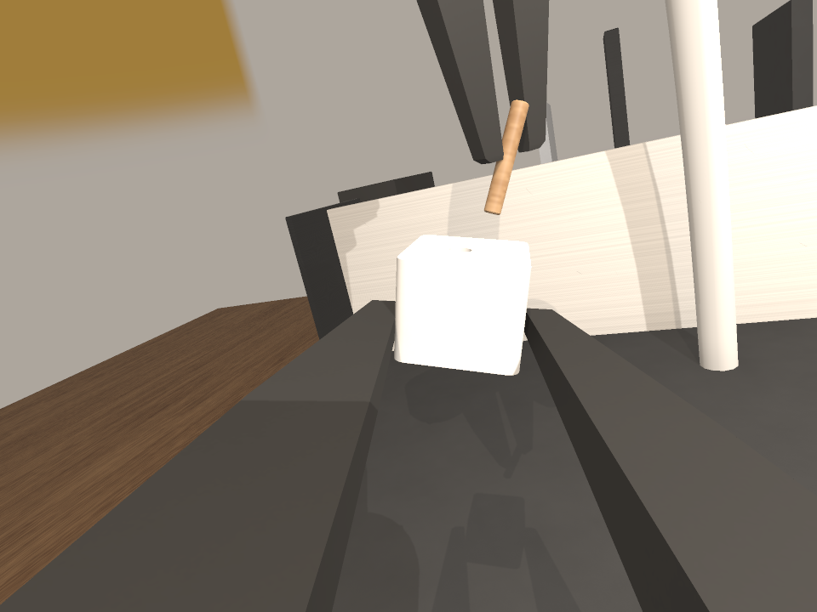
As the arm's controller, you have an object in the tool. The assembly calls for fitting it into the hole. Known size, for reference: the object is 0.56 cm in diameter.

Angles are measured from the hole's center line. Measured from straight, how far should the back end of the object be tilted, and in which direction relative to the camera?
9°, toward the camera
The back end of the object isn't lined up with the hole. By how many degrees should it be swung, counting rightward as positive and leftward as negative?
-10°
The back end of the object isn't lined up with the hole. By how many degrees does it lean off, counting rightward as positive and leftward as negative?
+10°
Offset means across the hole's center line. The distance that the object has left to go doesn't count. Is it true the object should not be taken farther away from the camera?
Yes
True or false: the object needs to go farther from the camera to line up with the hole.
False
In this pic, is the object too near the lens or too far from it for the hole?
Too far
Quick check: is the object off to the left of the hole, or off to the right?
It's off to the right.
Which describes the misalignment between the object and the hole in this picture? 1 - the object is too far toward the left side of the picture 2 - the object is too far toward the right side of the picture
2
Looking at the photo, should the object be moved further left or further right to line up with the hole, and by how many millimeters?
Further left, 8 mm
